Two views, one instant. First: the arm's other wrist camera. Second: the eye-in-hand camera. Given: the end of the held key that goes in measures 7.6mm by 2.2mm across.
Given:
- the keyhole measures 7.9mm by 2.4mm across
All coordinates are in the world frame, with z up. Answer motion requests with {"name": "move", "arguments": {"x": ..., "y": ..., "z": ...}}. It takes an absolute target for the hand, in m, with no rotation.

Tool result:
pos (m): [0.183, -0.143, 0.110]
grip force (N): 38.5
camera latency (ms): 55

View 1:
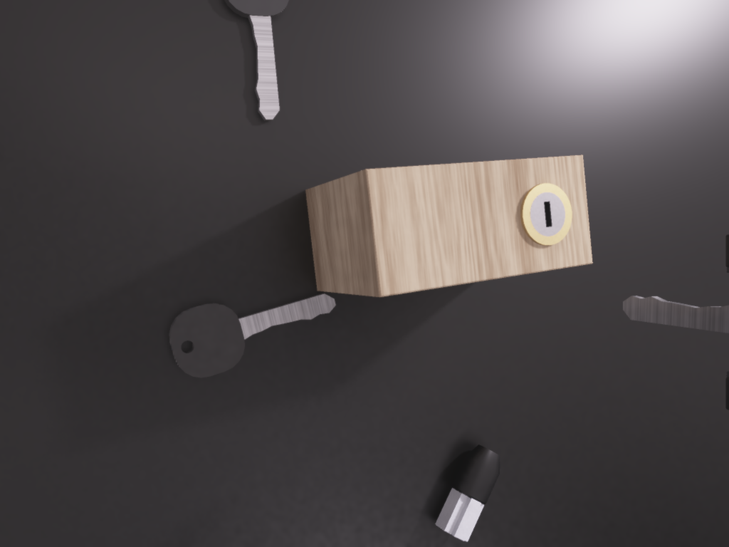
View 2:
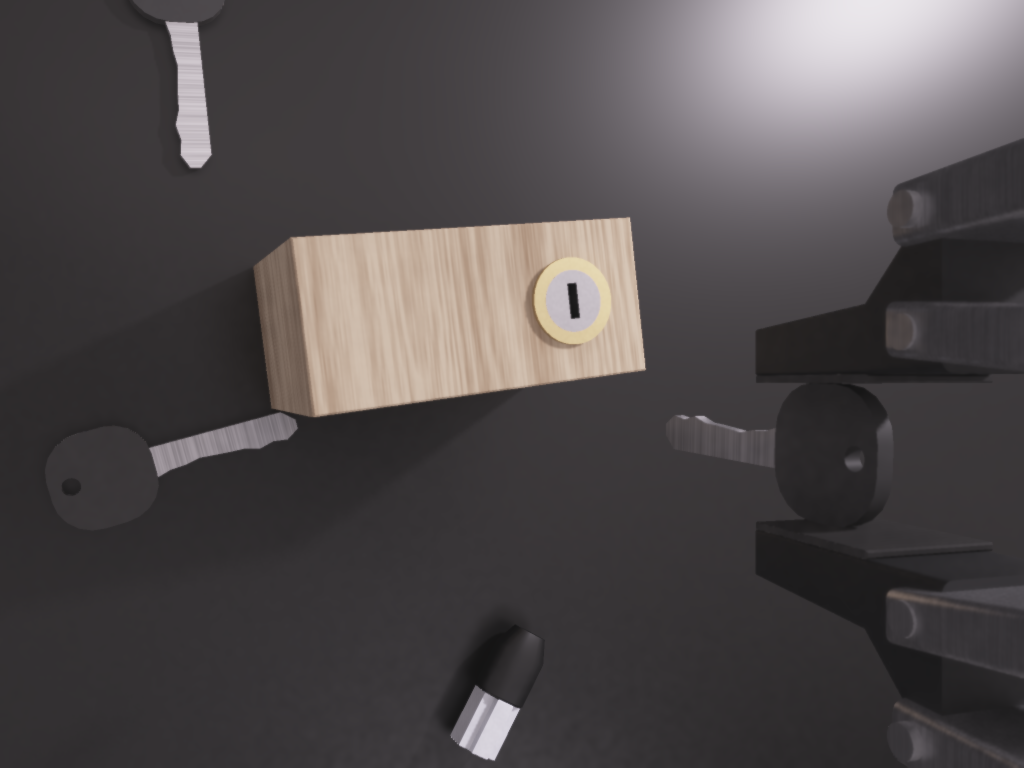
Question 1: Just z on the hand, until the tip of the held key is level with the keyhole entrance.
{"name": "move", "arguments": {"x": 0.183, "y": -0.143, "z": 0.091}}
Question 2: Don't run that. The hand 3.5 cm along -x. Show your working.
Now at [0.183, -0.143, 0.110]
Move by [-0.035, 0.000, 0.000]
x: 0.183 - 0.035 = 0.148
y: -0.143 + 0.000 = -0.143
z: 0.110 + 0.000 = 0.110
So: {"name": "move", "arguments": {"x": 0.148, "y": -0.143, "z": 0.110}}
